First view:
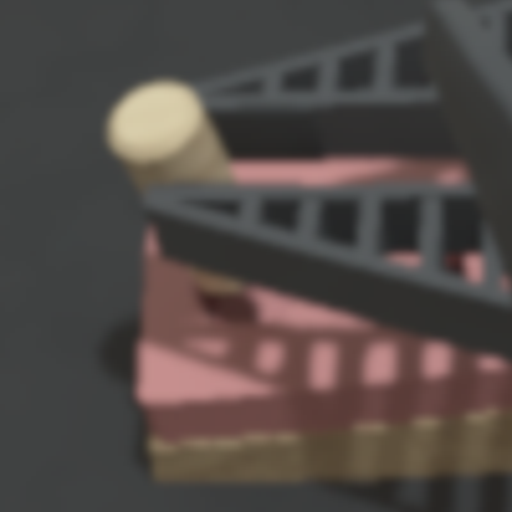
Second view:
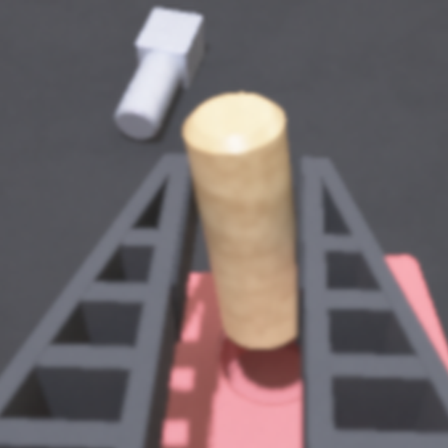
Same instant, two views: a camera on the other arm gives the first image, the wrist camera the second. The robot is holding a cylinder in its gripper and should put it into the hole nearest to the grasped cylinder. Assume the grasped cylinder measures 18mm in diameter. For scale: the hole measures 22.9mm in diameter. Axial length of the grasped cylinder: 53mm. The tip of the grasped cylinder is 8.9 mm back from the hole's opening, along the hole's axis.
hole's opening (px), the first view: [248, 281]
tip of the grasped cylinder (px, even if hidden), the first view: [232, 261]
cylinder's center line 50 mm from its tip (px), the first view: [155, 125]
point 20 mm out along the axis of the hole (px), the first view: [234, 222]
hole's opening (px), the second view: [271, 351]
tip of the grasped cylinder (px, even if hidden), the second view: [265, 320]
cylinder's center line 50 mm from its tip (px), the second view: [234, 128]
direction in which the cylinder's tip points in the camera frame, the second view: [0.11, 0.85, 0.52]
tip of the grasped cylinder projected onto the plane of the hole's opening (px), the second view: [264, 343]
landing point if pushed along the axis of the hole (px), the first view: [239, 287]
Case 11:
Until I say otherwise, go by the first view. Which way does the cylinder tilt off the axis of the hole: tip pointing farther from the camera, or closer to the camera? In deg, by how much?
farther, 5°
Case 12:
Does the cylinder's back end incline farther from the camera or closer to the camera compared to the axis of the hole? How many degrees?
closer, 5°
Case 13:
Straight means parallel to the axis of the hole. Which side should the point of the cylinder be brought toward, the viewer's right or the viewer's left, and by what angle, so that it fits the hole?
The viewer's left, 9°
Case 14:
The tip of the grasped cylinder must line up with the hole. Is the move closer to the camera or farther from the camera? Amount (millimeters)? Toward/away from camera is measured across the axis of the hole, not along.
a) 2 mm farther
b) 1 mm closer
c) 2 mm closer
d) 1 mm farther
d
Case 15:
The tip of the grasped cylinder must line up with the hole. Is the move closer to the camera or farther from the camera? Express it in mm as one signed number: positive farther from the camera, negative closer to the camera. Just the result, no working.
1
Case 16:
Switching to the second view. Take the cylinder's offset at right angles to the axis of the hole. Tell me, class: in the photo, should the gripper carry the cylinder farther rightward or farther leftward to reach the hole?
It should carry it farther rightward.
